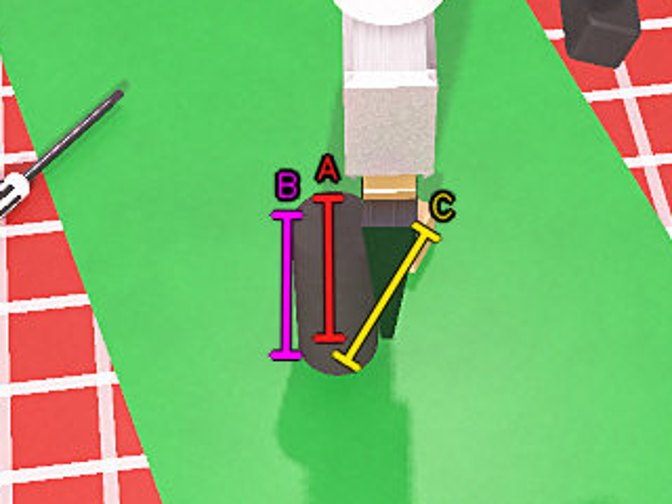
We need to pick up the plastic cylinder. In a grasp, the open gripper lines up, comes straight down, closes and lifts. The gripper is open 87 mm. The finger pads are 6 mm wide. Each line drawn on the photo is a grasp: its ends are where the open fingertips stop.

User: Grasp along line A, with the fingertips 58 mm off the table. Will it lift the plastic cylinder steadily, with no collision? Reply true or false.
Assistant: true
